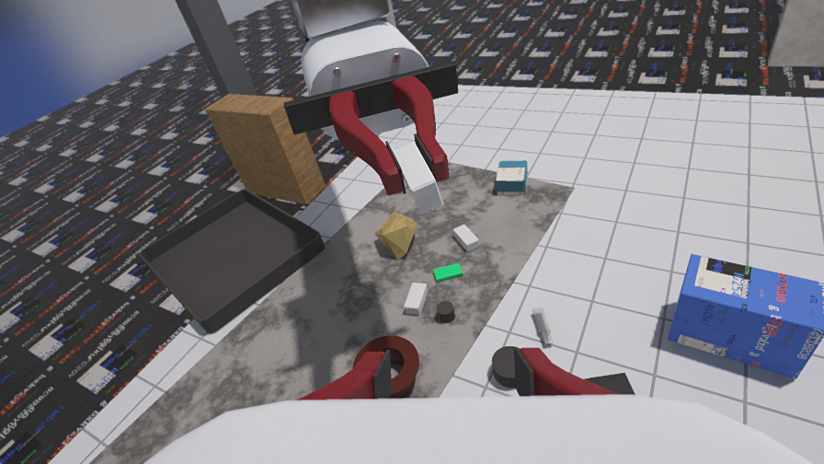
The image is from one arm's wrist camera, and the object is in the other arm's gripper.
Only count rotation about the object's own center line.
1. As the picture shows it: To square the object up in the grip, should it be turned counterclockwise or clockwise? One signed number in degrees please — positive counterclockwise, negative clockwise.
-10.3
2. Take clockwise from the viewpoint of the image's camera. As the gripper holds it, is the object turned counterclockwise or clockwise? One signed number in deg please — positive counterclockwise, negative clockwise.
10.3
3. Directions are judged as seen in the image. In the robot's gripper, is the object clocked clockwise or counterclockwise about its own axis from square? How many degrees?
counterclockwise, 10.3°
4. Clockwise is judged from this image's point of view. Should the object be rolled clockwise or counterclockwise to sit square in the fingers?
clockwise
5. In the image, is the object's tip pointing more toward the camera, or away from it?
toward
